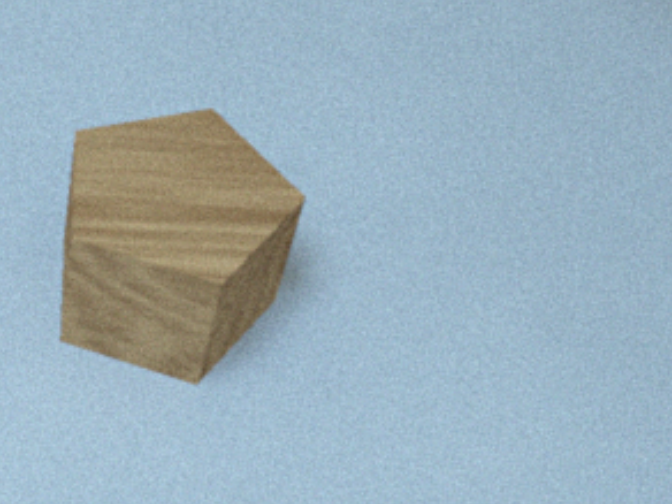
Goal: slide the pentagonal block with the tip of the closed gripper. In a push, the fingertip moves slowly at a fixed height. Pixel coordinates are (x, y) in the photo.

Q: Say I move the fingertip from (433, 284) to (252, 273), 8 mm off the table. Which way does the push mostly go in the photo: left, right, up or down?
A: left

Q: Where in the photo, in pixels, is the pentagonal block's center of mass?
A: (166, 243)

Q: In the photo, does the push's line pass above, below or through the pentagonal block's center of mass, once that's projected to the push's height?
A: Through it

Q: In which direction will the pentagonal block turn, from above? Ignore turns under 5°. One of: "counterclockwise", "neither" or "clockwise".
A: neither
